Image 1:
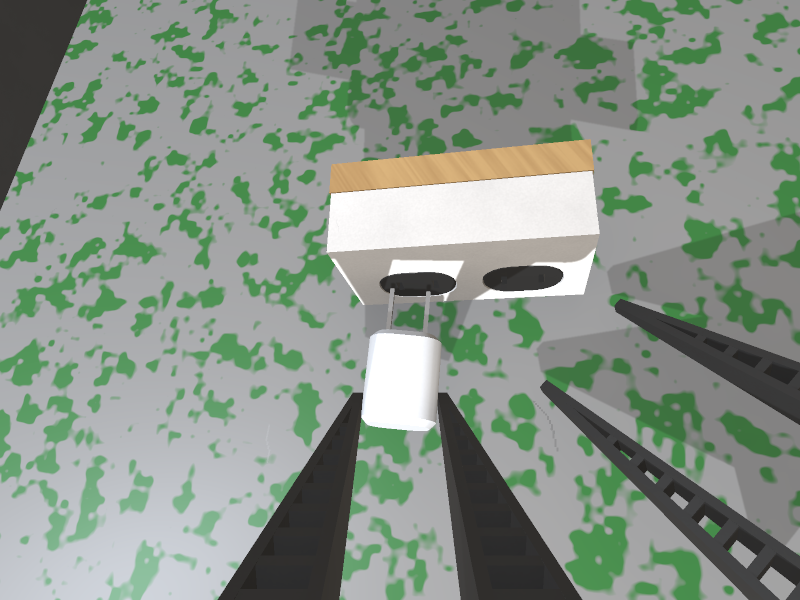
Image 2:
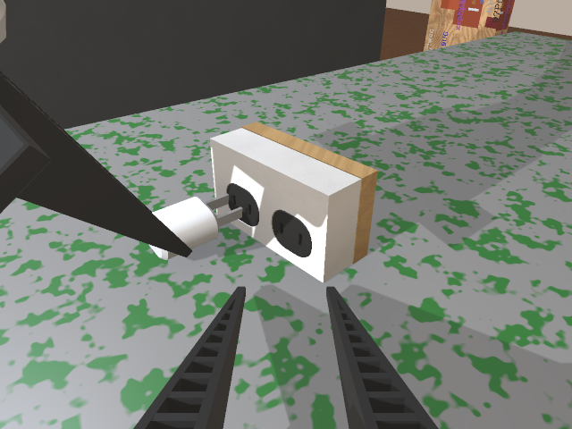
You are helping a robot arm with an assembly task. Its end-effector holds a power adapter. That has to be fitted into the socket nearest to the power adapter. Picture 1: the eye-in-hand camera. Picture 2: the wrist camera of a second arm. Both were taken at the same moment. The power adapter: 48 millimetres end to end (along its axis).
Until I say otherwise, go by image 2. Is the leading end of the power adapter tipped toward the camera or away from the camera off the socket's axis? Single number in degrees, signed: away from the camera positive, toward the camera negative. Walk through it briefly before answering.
Leading end at [235, 205]
30 mm back along its center line: [184, 225]
If it were straight, that would be at [186, 226]
The difference has a component of 1.8 px away from the camera
At about 0.85 px/mm, that's 1.8 / 0.85 = 2.1 mm
Its rear end leans asin(2.1 / 30) = 4° that way, so its leading end points toward the camera
So: -4
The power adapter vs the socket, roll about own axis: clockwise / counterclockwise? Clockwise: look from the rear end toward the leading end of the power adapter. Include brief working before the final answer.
Across its leading end, its midline runs from [227, 197] to [242, 212]
Matched to the socket, that would run from [227, 199] to [242, 210]
So it's rolled about 11° clockwise
So: clockwise
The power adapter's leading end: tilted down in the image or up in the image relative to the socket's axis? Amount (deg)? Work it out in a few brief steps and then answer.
Leading end at [235, 205]
30 mm back along its center line: [184, 225]
If it were straight, that would be at [186, 226]
The difference has a component of 2.0 px up in the image
At about 2.05 px/mm, that's 2.0 / 2.05 = 1.0 mm
Its rear end leans asin(1.0 / 30) = 2° that way, so its leading end points down in the image
So: down, 2°
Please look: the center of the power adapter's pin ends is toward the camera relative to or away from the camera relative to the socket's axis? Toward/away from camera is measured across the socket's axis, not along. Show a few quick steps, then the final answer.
Image 2: leading end at [235, 205], socket at [242, 205]
Image 1: leading end at [410, 292], socket at [418, 285]
Let g be the gap along the axis, d the offset away from image 2's camera, and s the offset downward in image 2
s ≈ -1.7 mm
In image 2 it looks 3.3 mm out along the axis: 0.85 g + 0.52 d = 3.3
In image 1 it looks -2.7 mm across the axis (right is positive): -0.69 d + 0.73 s = -2.7
Solving: g = 2.6 mm, d = 2.1 mm
So: away
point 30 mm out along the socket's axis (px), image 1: [417, 366]
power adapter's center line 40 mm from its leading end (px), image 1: [399, 403]
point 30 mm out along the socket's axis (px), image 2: [194, 227]
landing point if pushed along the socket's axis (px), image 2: [238, 203]
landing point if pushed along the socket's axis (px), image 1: [410, 285]
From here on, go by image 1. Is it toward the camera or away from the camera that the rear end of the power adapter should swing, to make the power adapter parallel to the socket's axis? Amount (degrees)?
toward, 2°
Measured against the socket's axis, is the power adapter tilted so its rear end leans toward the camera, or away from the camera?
away
